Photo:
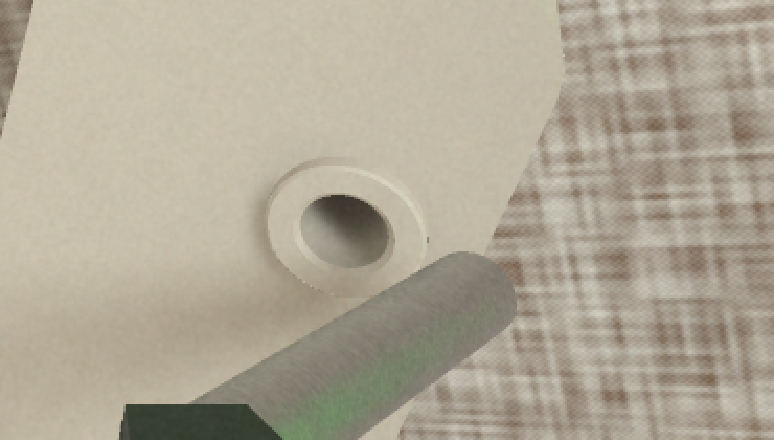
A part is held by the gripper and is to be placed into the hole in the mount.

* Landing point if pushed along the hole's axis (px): (473, 227)
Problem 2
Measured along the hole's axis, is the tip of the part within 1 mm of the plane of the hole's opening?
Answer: No
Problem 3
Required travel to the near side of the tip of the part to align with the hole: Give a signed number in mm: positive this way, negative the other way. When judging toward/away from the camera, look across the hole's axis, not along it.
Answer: -4
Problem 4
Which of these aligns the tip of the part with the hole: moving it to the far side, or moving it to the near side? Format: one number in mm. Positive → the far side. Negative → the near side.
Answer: +4
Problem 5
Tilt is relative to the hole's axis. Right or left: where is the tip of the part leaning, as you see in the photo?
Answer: right
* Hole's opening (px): (343, 235)
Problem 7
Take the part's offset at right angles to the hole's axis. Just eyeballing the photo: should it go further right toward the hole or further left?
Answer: It should go further left.
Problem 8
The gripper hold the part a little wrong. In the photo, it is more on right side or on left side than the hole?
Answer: Right side
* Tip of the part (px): (471, 294)
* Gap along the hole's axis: 12 mm
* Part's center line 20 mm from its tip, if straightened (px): (468, 434)
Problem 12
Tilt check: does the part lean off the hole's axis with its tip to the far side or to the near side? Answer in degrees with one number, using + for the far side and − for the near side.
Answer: +14.6
